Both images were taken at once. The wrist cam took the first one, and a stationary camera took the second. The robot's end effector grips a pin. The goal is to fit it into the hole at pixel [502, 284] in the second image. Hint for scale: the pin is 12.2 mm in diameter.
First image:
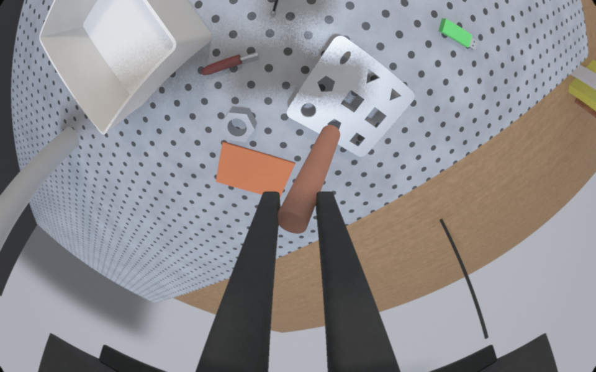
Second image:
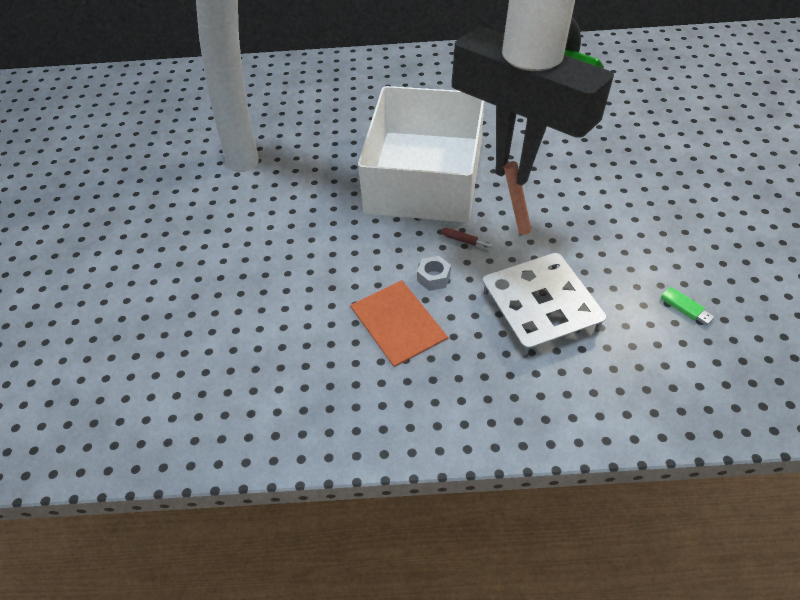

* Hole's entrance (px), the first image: (308, 110)
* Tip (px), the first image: (330, 133)
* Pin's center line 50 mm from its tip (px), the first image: (308, 185)
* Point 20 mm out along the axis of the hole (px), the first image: (309, 118)
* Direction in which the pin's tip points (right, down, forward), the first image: [0.31, -0.63, 0.71]
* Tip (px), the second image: (525, 230)
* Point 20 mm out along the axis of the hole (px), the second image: (503, 271)
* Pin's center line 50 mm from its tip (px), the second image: (515, 186)
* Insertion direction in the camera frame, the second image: [0.05, 0.63, 0.78]
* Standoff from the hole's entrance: 0.0727 m
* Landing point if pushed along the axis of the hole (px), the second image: (517, 281)
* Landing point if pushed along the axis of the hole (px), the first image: (320, 97)
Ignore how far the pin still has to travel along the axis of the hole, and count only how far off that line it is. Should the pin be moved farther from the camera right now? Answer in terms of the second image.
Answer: No
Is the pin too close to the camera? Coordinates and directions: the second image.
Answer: No.
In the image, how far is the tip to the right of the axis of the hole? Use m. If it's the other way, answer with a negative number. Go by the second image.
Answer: 0.0149
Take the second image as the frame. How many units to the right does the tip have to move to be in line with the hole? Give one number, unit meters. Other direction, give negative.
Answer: -0.0149
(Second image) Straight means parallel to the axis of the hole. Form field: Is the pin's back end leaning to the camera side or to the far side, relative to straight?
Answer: The back end leans 8° to the far side.
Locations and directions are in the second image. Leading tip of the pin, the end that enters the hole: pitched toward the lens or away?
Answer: Toward the lens
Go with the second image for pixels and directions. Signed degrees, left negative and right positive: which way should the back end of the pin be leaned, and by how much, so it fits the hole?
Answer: +17°
